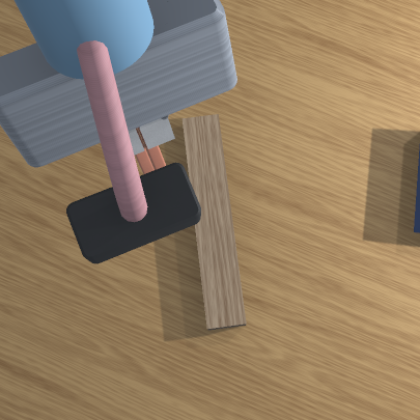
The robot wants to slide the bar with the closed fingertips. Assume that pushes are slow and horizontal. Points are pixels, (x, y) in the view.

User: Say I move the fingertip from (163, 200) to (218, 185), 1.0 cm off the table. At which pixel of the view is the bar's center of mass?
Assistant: (213, 219)

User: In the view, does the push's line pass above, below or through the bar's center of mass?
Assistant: Above it

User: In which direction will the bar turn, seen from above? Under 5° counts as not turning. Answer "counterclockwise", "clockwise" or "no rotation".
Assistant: clockwise
